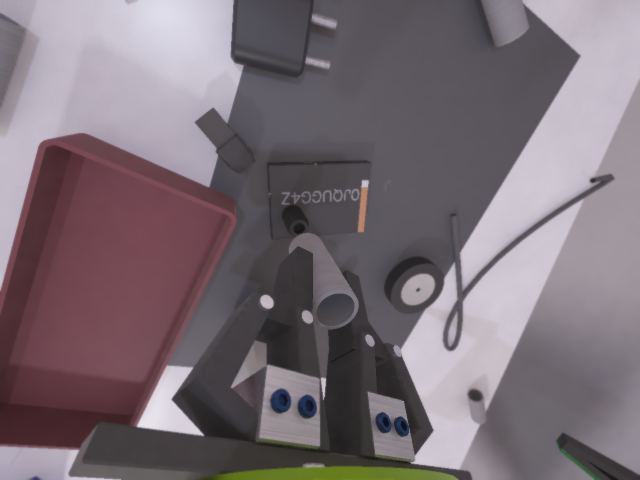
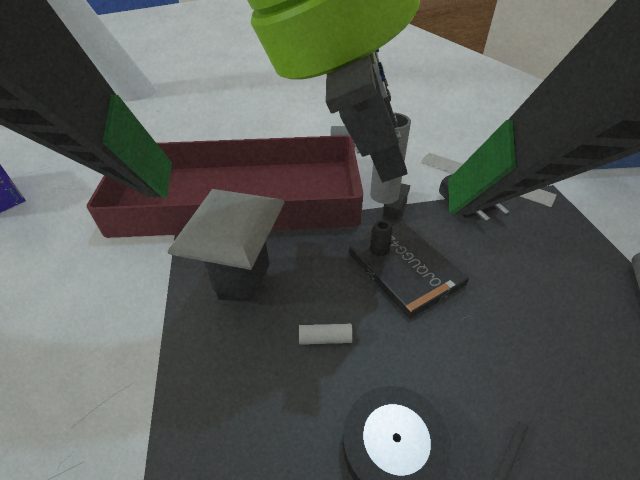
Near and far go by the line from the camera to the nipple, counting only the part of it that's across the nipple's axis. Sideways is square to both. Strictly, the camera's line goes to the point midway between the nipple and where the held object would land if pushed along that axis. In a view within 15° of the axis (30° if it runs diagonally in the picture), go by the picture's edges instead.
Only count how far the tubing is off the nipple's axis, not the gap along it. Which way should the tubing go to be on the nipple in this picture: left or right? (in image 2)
right
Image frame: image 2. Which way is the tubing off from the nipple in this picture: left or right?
left
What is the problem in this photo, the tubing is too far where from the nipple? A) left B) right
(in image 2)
A
